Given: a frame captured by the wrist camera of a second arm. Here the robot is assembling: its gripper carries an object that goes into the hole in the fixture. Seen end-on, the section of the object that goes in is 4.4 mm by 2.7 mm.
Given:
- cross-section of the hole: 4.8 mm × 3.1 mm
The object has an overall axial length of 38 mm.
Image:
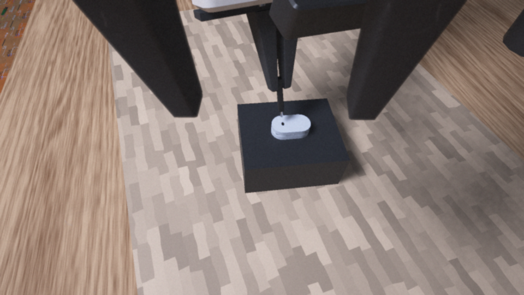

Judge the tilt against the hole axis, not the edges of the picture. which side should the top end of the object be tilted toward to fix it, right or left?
right
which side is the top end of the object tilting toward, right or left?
left
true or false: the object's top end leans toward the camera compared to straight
false
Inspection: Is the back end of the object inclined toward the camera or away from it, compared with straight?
The back end is inclined 19.3° away from the camera.
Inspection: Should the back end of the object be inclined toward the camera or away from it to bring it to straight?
The back end should be inclined 19.3° toward the camera.
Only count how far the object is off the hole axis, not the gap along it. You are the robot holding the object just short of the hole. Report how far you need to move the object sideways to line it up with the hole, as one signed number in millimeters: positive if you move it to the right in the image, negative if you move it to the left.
+2.2 mm
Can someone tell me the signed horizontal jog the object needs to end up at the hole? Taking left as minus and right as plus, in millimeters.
+2.2 mm
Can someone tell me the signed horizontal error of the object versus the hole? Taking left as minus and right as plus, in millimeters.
-2.2 mm
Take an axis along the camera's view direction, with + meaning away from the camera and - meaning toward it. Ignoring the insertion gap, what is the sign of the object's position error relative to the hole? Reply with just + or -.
+
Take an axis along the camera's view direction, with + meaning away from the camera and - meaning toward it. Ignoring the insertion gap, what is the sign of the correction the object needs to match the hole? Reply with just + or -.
-
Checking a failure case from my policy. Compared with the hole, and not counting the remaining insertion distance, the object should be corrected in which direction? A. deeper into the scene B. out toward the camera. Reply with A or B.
B
